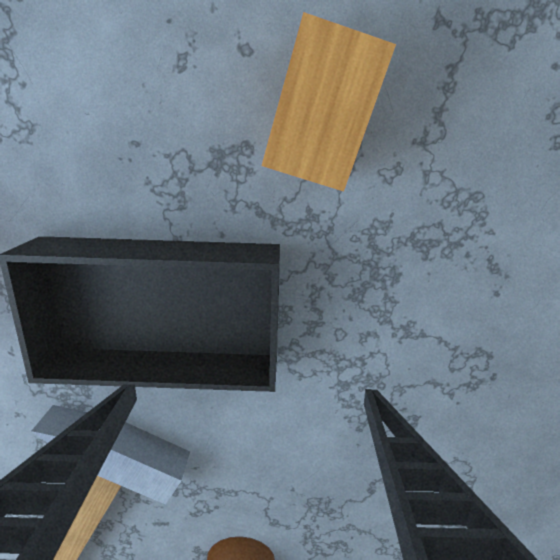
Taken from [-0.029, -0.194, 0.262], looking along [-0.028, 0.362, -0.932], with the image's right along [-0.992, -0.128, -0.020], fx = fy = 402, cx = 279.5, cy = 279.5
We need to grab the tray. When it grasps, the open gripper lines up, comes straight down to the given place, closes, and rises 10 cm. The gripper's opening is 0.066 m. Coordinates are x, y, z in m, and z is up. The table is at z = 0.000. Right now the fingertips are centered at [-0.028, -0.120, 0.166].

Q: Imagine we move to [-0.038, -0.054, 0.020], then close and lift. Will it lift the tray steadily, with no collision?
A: Yes
